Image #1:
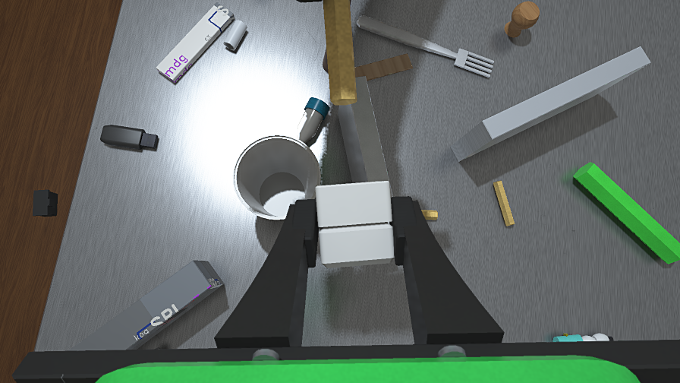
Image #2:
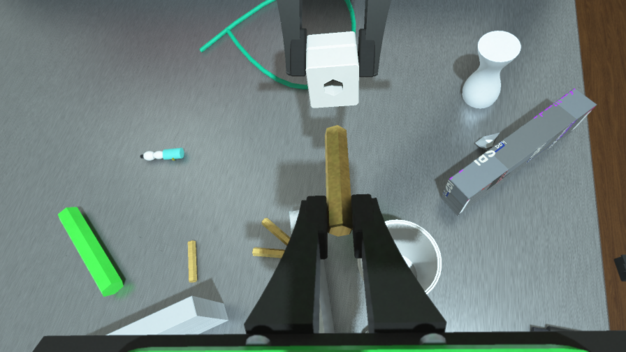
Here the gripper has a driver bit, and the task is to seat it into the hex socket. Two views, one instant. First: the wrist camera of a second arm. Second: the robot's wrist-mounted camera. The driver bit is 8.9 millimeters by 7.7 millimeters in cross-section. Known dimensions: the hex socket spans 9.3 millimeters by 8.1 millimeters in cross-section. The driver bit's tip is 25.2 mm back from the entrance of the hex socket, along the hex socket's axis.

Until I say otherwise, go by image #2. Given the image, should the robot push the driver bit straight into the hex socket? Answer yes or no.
No. Roll the driver bit 12° anticlockwise, as seen from its rear end. Then push it straight in.
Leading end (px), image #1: [344, 103]
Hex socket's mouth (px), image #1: [350, 183]
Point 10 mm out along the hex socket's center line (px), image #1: [347, 151]
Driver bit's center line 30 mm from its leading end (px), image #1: [336, 6]
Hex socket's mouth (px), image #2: [333, 87]
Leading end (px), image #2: [335, 131]
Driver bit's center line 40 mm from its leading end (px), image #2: [339, 223]
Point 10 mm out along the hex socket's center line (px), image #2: [334, 104]
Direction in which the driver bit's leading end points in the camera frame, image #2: [0.00, -0.82, 0.58]
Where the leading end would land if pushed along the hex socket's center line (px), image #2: [333, 87]
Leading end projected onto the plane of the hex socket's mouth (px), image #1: [350, 183]
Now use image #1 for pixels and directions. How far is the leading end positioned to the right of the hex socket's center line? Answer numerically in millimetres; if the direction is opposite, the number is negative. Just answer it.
0
